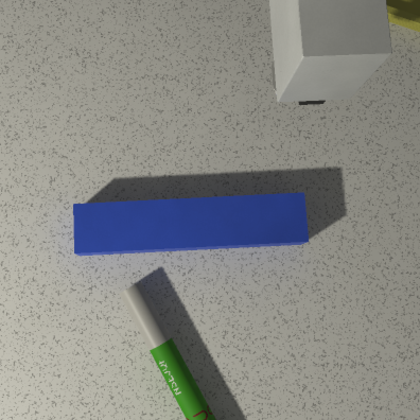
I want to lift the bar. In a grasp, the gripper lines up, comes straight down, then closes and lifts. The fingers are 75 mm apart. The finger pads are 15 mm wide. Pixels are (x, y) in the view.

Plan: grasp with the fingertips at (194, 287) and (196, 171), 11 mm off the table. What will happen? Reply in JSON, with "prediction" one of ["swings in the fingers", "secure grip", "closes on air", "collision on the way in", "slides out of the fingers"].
{"prediction": "secure grip"}
